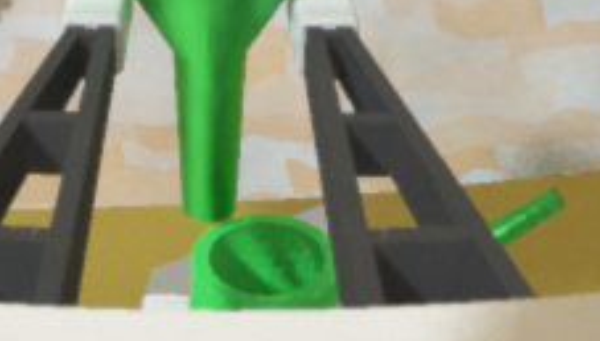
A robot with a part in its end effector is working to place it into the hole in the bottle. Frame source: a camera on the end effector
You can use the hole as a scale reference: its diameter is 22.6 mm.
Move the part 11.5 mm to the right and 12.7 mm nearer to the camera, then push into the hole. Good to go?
Yes. It's already straight, so go ahead.

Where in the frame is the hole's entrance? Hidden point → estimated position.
(266, 257)

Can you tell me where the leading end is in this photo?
(209, 207)

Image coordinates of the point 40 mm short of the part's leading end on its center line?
(210, 31)

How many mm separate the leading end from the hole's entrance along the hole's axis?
2.5 mm

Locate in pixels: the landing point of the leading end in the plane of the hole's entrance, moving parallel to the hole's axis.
(209, 216)
